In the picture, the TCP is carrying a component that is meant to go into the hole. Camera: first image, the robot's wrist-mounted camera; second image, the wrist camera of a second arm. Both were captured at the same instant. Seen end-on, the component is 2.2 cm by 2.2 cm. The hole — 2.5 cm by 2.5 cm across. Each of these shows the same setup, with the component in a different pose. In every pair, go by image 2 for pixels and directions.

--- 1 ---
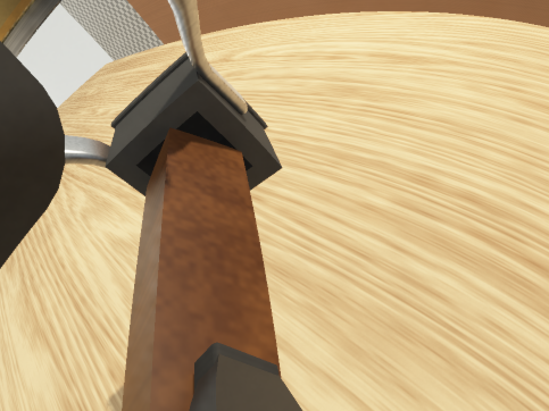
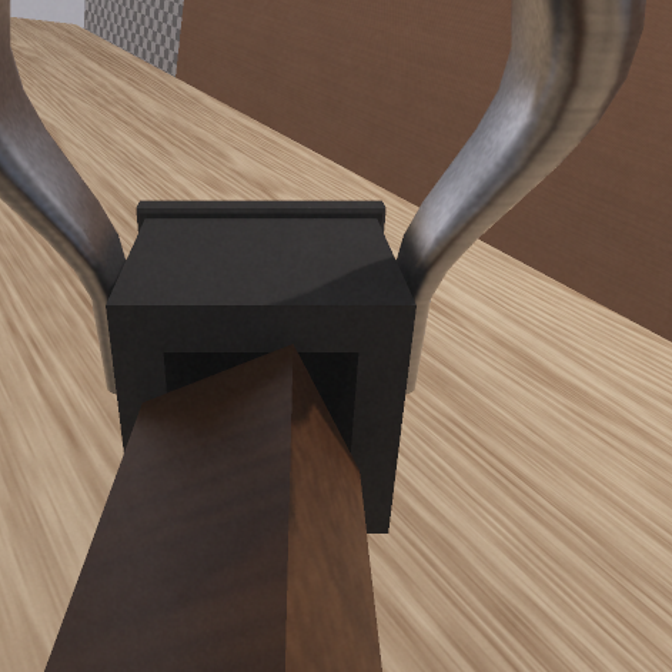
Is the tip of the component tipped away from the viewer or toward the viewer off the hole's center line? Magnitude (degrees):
0°
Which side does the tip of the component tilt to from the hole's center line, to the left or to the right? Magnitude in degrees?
3° right
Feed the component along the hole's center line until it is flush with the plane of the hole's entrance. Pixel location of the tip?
[253, 431]

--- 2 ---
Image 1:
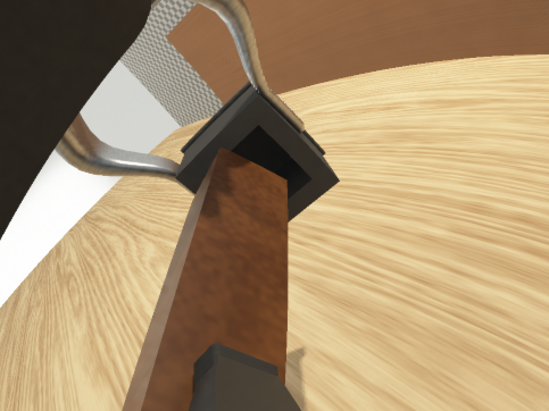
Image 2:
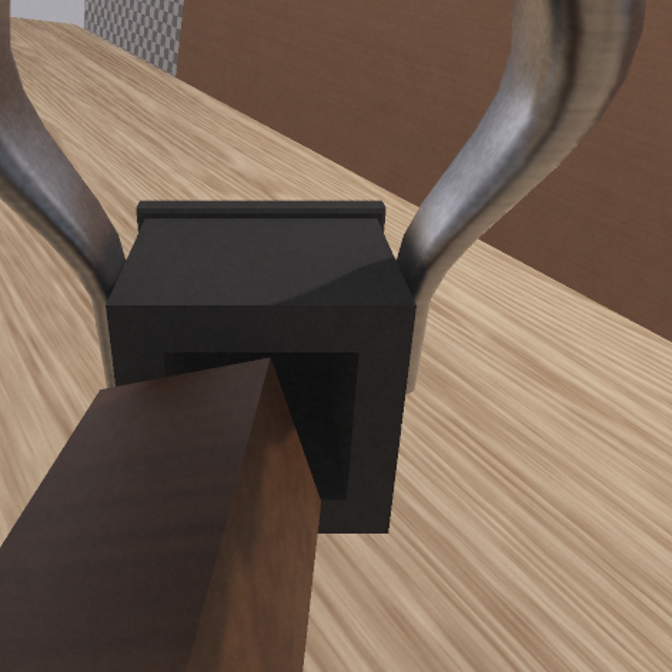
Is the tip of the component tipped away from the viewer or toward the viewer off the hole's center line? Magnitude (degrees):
2° toward
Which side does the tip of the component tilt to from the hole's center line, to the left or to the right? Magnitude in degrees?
9° right
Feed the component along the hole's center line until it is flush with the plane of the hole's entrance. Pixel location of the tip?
[216, 410]
